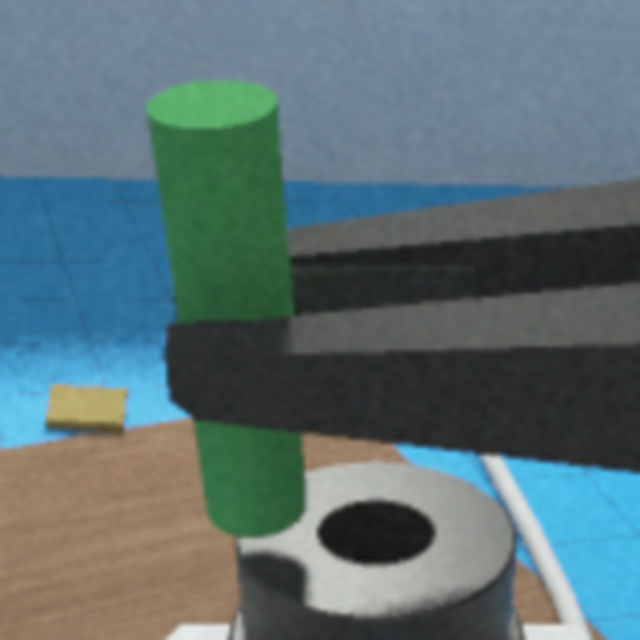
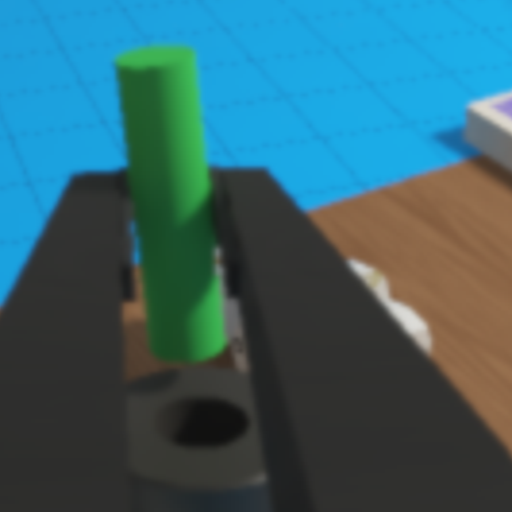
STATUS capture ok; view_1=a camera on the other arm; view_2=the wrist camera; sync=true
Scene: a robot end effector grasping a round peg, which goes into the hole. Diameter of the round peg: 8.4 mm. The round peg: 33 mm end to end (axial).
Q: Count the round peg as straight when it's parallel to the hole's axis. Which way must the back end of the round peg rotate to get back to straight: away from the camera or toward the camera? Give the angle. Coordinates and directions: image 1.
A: Away from the camera, 5.6°
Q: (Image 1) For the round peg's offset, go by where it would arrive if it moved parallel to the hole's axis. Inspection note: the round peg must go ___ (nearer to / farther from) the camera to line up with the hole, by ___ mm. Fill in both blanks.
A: Farther from, 1 mm
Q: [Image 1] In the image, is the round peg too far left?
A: Yes
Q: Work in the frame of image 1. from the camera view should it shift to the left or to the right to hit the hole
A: to the right
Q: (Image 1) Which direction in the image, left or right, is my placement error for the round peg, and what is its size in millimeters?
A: Left, 10 mm
